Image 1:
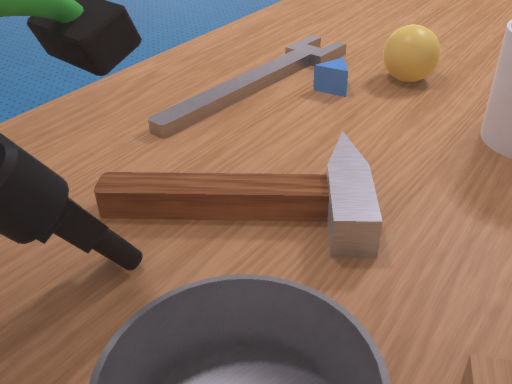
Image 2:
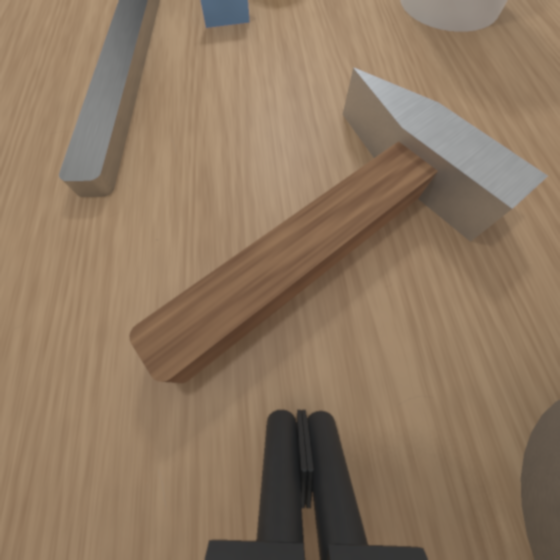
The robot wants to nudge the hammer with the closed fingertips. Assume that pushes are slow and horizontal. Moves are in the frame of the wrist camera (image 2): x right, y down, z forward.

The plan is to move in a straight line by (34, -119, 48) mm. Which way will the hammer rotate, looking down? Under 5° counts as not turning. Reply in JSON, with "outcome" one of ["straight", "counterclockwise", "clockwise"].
{"outcome": "clockwise"}
